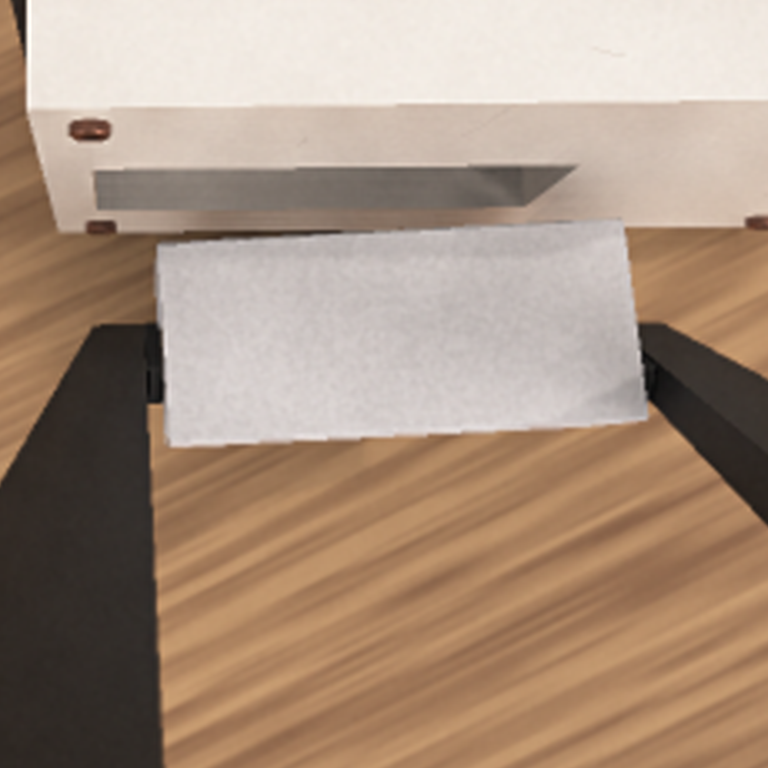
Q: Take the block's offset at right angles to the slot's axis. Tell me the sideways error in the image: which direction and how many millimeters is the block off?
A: Right, 5.5 mm
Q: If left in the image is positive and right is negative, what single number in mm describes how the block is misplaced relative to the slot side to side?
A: -5.5 mm
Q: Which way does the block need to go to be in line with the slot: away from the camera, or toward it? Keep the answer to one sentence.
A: It needs to go toward the camera.
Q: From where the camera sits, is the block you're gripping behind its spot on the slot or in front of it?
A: Behind
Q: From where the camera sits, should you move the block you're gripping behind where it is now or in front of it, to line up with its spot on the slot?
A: In front
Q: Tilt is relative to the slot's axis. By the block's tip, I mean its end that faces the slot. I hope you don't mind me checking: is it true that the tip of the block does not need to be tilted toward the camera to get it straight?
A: Yes
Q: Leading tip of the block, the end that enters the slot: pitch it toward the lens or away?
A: Away
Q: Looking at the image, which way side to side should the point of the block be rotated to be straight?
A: Right
